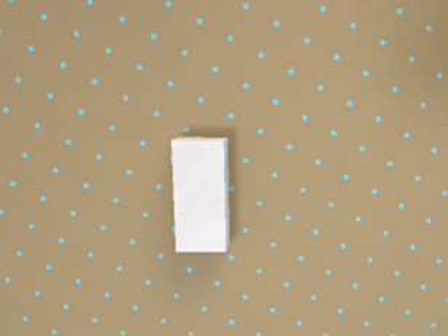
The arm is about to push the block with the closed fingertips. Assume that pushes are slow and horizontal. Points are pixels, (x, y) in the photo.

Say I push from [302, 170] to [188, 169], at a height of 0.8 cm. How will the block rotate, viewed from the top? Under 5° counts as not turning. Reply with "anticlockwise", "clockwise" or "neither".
anticlockwise

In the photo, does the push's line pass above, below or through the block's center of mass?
Above it

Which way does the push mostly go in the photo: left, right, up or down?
left
